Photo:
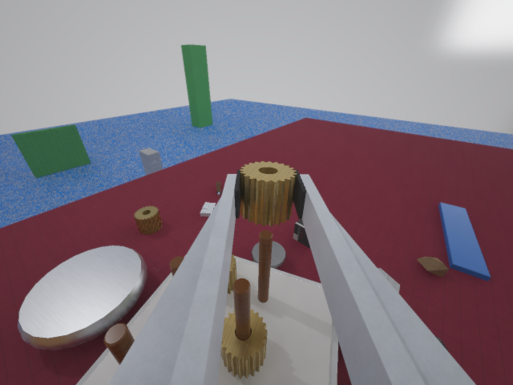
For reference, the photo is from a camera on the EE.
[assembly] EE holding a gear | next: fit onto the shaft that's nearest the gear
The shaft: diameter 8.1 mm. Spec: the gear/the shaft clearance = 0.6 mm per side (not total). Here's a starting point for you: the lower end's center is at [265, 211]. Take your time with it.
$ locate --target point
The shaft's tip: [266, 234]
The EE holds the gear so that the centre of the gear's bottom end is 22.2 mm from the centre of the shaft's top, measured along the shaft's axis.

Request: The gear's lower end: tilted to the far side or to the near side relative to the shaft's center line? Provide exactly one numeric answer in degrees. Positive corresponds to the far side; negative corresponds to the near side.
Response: -5
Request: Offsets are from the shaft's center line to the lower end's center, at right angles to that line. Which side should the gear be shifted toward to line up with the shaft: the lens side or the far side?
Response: the far side
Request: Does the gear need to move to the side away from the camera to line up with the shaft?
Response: Yes
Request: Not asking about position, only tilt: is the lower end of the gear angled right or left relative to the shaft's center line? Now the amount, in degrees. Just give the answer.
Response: left, 1°
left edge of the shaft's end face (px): [260, 233]
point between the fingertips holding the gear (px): [266, 182]
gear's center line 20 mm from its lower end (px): [267, 175]
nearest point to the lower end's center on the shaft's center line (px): [267, 203]
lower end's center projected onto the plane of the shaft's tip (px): [264, 242]
